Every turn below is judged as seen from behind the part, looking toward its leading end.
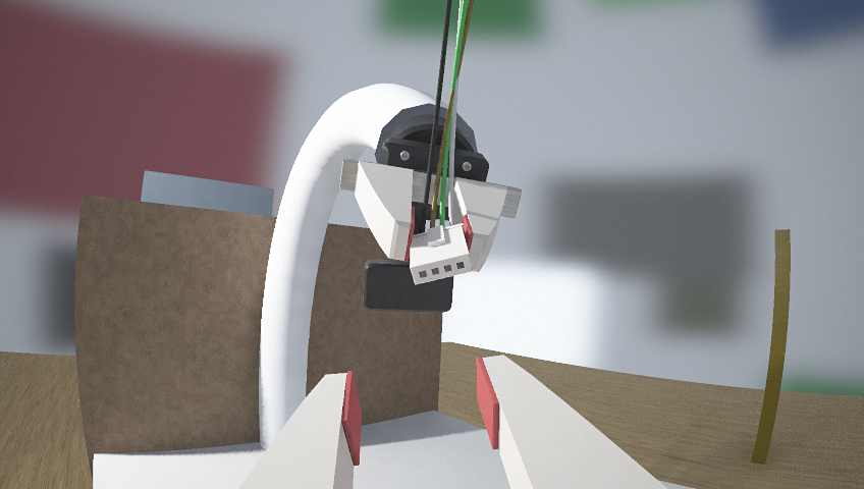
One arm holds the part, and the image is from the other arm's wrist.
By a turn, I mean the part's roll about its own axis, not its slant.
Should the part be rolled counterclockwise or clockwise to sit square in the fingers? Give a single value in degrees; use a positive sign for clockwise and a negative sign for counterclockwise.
-25
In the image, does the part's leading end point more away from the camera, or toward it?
Toward
